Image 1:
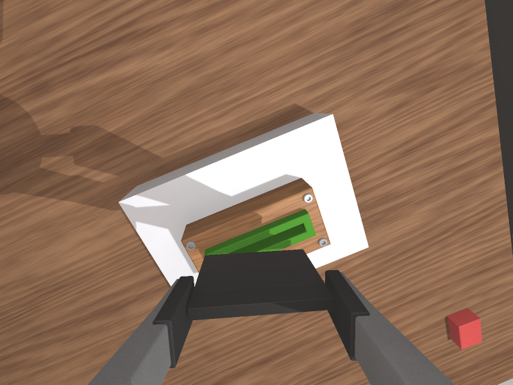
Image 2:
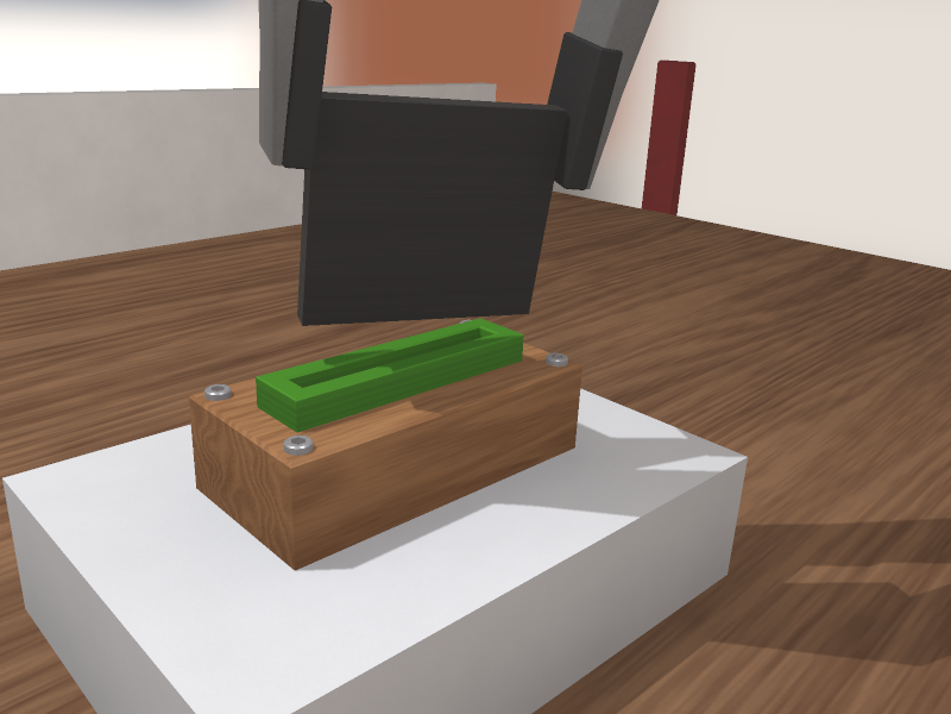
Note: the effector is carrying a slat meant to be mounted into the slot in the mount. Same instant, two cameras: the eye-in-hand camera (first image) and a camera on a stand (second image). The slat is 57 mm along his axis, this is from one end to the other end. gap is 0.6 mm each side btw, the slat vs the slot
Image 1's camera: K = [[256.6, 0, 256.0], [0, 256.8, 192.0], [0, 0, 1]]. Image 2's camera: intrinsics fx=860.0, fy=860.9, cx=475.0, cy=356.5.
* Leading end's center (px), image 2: (418, 315)

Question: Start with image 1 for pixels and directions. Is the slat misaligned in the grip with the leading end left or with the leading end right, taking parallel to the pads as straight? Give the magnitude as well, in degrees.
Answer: Left, 3°
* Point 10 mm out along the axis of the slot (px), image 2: (400, 318)
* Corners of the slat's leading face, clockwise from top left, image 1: (205, 255), (303, 249), (303, 257), (205, 263)

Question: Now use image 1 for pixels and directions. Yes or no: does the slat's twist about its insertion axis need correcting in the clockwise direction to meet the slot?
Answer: No

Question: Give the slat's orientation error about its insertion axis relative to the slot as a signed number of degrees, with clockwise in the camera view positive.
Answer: 20°

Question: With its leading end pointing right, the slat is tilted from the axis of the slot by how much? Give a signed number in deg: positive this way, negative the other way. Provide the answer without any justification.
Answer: 1

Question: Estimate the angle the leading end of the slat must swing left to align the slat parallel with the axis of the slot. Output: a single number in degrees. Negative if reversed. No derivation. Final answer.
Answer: 1
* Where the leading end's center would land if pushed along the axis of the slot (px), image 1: (253, 248)
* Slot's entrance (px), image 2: (400, 353)
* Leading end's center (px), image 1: (254, 256)
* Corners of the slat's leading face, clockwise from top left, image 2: (297, 316), (520, 305), (528, 314), (302, 326)
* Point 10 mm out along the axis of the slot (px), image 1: (263, 253)
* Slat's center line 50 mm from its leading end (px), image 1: (260, 300)

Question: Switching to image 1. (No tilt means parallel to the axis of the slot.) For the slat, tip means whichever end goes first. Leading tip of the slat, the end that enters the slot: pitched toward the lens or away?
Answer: Away

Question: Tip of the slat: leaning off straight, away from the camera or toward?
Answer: Away
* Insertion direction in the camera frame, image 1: [-0.11, -0.31, 0.94]
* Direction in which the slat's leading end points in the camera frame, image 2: [-0.14, 0.87, 0.47]

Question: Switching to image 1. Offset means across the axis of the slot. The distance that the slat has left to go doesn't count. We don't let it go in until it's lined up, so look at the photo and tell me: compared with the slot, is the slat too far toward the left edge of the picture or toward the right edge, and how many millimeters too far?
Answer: Toward the left edge, 6 mm

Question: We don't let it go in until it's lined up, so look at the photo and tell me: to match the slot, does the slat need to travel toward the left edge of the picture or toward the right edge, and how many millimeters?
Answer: Toward the right edge, 6 mm
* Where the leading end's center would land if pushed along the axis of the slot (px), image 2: (417, 348)
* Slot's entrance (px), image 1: (261, 245)

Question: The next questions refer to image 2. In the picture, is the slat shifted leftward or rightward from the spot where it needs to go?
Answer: It's shifted rightward.

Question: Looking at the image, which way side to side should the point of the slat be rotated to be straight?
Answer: Right

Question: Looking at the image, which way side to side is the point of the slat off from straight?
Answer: Left
